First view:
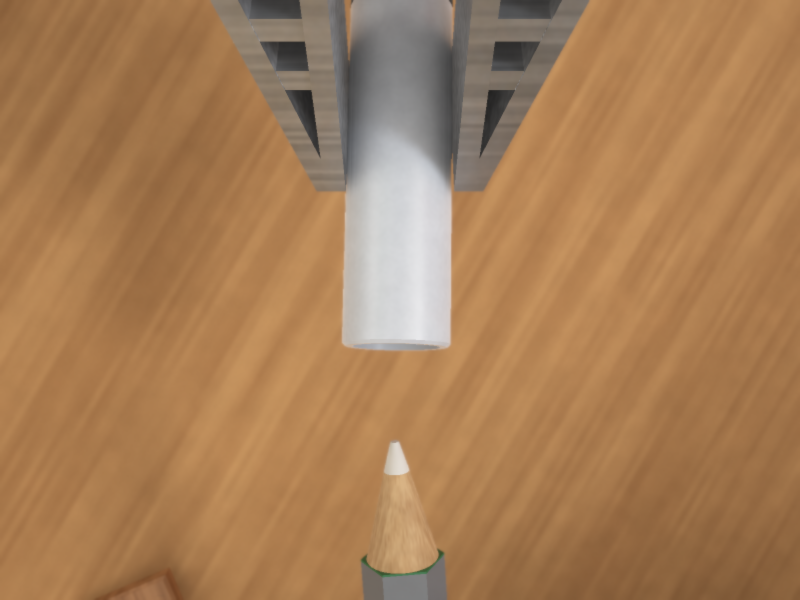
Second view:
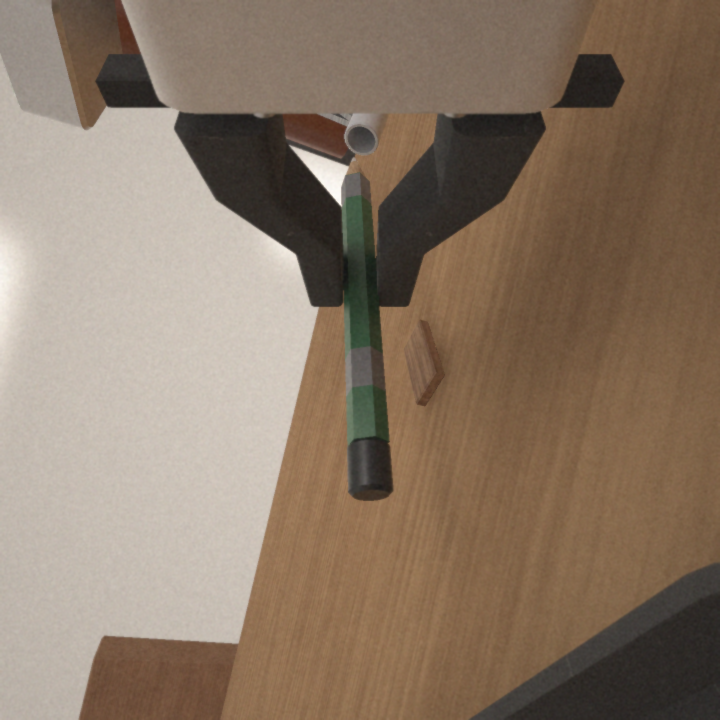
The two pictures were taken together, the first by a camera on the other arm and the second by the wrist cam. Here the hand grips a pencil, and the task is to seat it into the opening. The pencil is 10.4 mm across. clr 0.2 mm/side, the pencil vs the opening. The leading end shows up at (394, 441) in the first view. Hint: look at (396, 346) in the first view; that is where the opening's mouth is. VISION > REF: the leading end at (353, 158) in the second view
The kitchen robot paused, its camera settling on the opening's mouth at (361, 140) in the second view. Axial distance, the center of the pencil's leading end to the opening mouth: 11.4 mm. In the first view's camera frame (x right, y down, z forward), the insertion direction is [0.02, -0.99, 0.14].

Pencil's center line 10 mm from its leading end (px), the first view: (400, 520)
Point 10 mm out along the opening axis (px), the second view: (354, 156)
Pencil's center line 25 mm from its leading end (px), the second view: (356, 204)
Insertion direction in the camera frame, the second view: [0.24, -0.82, 0.51]
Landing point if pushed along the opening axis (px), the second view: (361, 140)
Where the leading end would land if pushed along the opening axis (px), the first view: (396, 346)
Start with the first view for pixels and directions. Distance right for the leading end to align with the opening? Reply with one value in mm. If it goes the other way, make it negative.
0
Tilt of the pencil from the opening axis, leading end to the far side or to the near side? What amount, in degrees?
15° to the near side
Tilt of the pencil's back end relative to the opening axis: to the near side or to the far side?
Far side
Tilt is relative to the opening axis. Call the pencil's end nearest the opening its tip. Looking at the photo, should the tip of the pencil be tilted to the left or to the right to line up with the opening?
To the right.
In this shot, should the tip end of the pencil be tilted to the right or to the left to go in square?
It should be tilted to the right.
